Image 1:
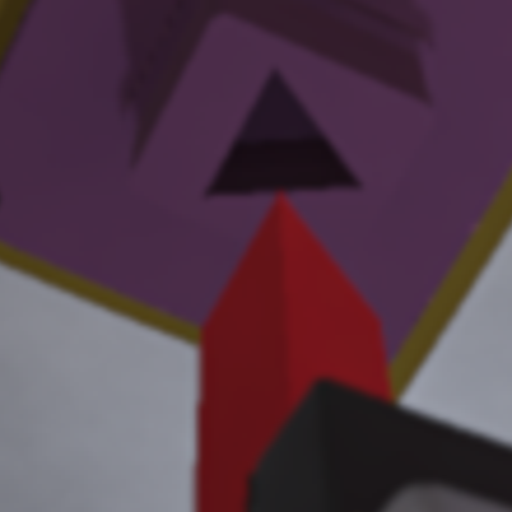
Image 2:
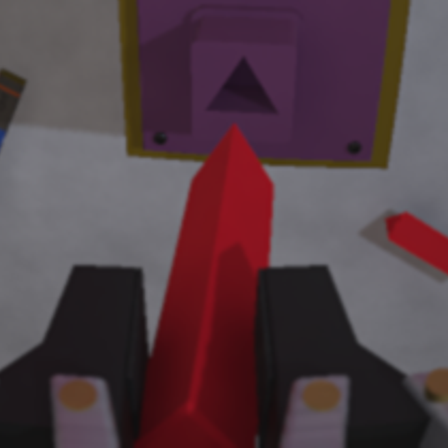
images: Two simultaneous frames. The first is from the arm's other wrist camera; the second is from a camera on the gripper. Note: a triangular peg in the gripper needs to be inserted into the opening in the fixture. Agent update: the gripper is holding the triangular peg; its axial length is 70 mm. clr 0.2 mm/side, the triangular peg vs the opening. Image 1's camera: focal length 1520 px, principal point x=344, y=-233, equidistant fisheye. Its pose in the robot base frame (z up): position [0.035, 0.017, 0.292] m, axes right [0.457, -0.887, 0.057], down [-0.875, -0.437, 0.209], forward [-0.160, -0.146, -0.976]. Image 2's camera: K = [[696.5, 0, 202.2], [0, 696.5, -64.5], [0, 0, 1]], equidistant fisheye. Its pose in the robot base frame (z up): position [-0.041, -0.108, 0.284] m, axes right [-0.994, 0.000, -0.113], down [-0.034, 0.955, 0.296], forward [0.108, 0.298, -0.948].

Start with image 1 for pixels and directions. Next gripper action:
It's lined up and straight, so guide it straight in.
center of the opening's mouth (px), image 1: x=280, y=151
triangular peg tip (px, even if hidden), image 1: x=286, y=277
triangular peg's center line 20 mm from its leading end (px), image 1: x=292, y=393
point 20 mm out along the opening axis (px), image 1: x=284, y=236
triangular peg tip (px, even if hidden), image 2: x=233, y=160
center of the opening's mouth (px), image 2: x=242, y=94
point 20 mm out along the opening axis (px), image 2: x=236, y=138
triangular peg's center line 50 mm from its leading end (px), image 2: x=206, y=340
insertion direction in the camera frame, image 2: [0.11, -0.30, 0.95]
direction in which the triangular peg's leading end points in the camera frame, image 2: [0.12, -0.29, 0.95]
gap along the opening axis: 28.4 mm
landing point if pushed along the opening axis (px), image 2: x=242, y=94
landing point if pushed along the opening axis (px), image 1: x=280, y=150

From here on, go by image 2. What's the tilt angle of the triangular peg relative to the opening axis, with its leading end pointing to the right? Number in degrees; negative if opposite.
0

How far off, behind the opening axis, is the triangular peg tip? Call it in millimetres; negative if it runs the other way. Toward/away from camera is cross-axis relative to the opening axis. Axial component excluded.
0.0
